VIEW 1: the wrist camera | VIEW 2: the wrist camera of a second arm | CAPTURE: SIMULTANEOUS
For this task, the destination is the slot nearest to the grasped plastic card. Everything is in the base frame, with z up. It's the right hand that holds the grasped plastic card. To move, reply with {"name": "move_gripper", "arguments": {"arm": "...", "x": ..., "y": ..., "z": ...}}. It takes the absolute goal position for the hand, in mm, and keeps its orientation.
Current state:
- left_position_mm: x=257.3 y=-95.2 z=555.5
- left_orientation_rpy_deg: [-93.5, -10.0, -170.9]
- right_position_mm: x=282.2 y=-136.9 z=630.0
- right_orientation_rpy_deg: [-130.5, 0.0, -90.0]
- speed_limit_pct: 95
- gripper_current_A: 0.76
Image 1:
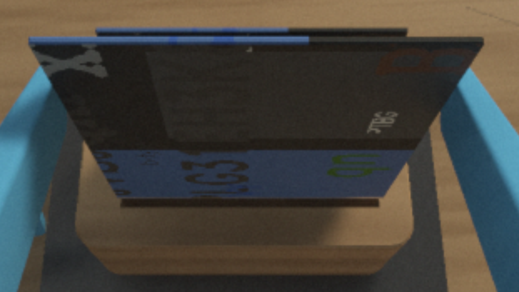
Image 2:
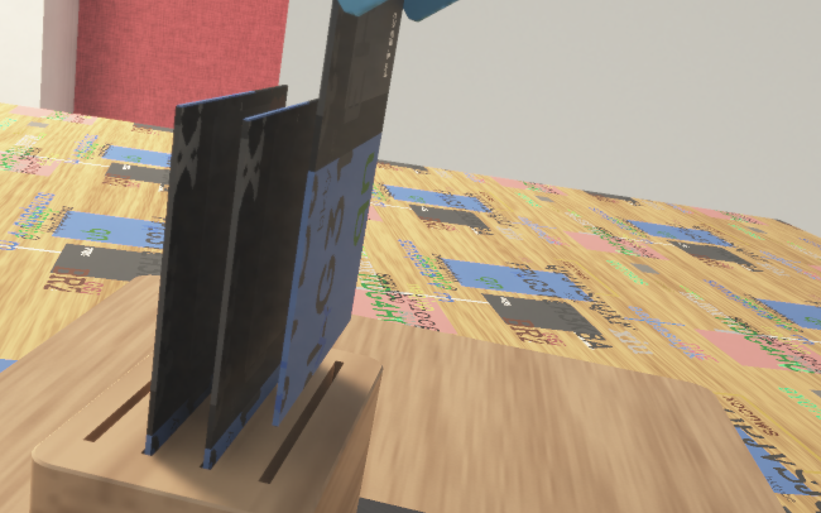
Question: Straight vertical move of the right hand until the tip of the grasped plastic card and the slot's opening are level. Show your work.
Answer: Now at x=282.2 y=-136.9 z=630.0
Move by x=0.0 y=0.0 z=-9.2
x: 282.2 + 0.0 = 282.2
y: -136.9 + 0.0 = -136.9
z: 630.0 - 9.2 = 620.8
=> {"name": "move_gripper", "arguments": {"arm": "right", "x": 282.2, "y": -136.9, "z": 620.8}}
